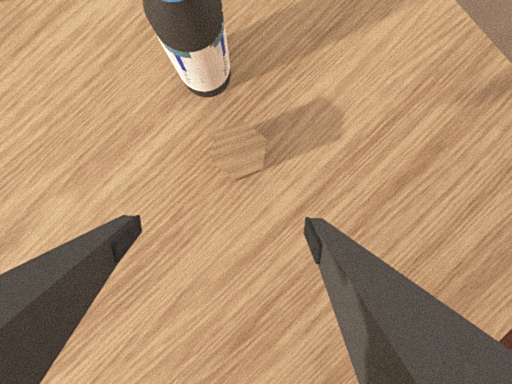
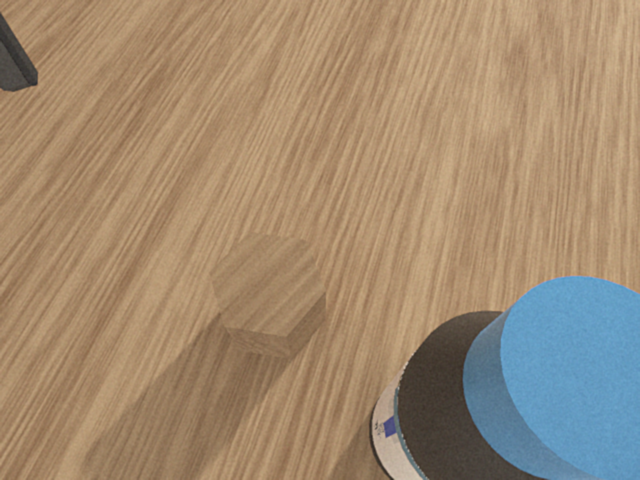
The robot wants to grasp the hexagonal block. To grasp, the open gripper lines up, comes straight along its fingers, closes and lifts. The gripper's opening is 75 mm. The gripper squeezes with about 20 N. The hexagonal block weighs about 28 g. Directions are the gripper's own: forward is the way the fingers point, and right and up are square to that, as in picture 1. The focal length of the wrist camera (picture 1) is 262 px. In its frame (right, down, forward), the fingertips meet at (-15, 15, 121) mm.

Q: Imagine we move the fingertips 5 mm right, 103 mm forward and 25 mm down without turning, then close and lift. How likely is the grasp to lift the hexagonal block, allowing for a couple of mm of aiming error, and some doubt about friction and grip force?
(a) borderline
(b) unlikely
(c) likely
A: b
